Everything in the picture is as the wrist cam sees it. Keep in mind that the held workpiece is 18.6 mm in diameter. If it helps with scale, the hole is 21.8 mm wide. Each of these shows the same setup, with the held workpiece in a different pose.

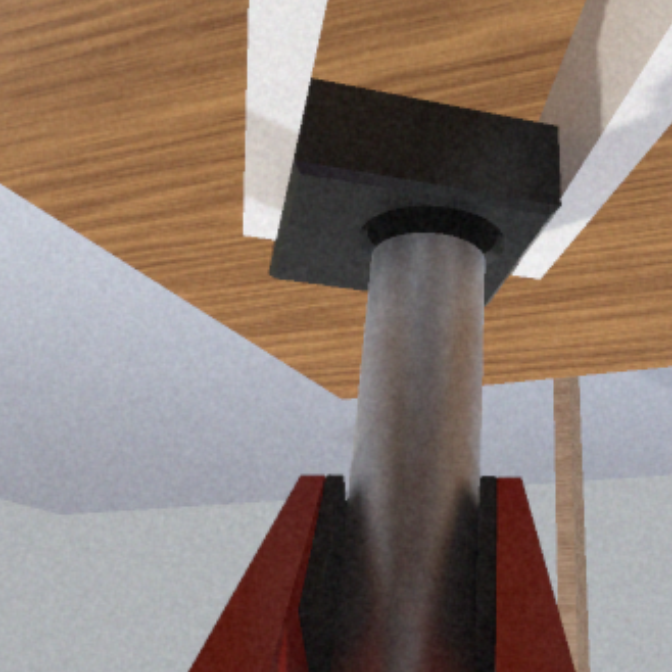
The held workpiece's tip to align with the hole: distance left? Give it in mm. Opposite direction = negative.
-0.4
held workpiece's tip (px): (428, 259)
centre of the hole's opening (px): (432, 242)

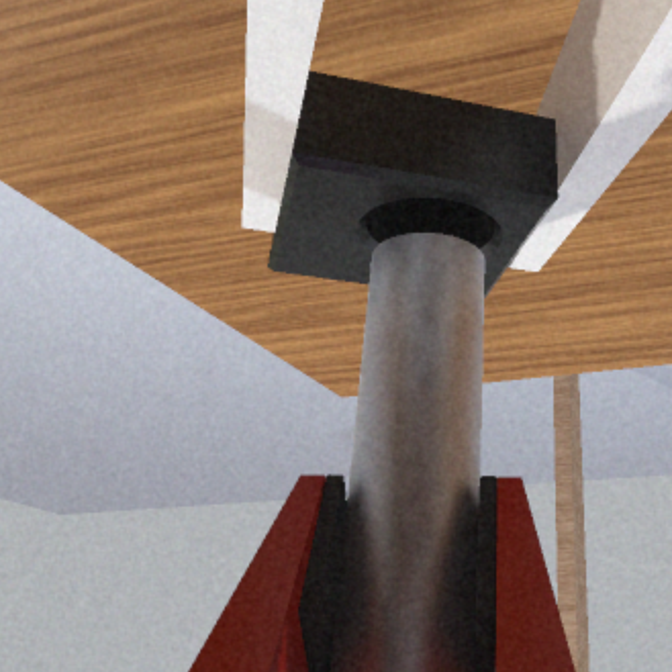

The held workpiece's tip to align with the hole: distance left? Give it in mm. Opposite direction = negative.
0.0
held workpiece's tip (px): (428, 259)
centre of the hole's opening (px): (430, 235)

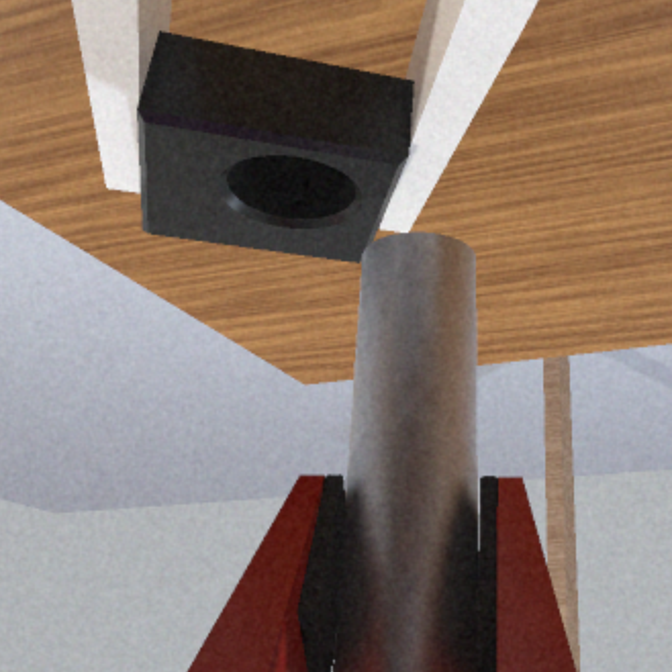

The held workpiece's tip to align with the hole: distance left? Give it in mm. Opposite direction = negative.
+22.4
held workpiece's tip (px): (419, 258)
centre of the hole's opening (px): (291, 194)

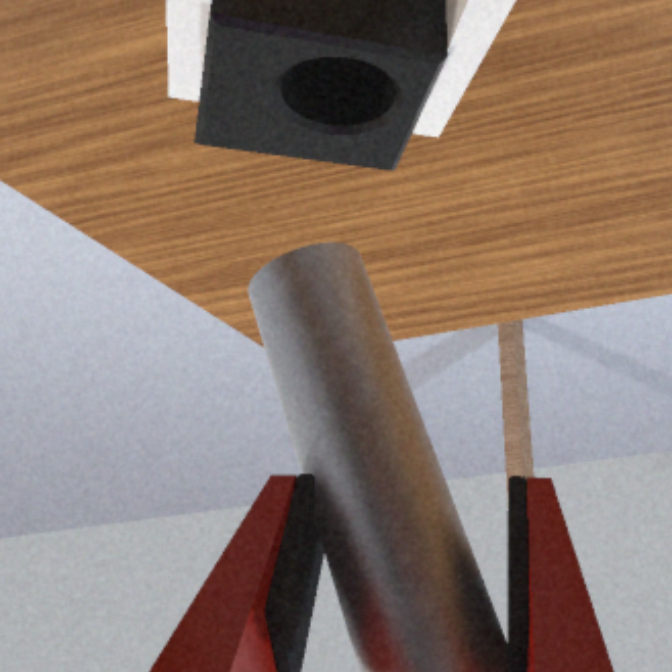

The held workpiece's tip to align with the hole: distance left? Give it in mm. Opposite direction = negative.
-3.8
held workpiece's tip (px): (305, 275)
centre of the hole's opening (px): (338, 98)

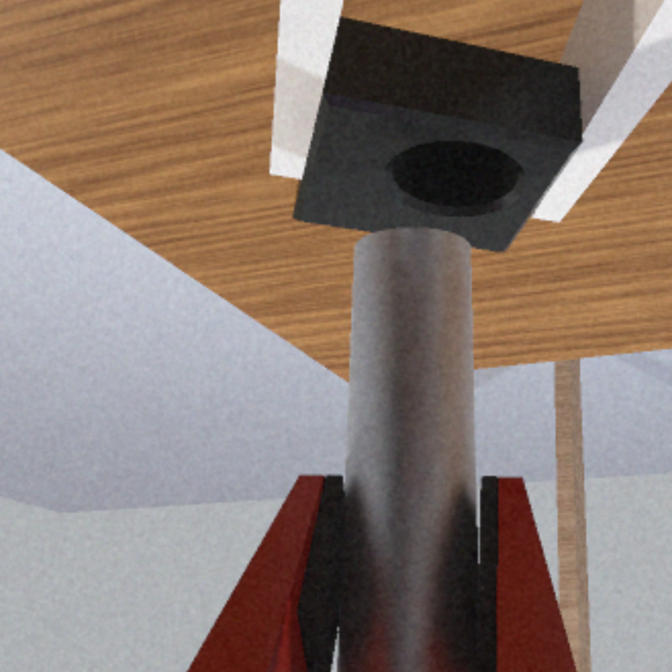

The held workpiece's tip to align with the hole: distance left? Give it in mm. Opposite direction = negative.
-6.3
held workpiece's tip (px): (412, 249)
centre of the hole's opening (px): (455, 181)

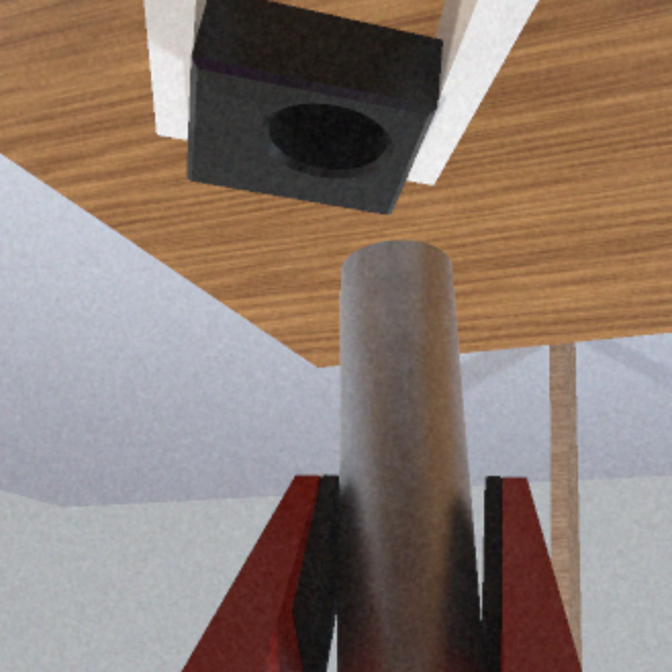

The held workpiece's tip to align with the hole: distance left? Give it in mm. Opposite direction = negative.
+14.9
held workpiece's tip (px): (397, 270)
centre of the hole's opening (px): (327, 143)

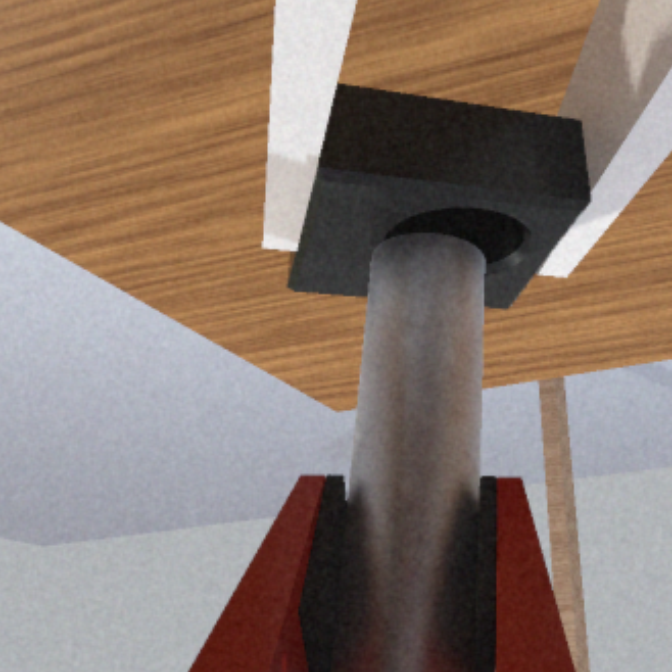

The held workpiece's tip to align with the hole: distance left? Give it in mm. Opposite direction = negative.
-4.9
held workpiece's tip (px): (428, 259)
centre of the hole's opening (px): (458, 245)
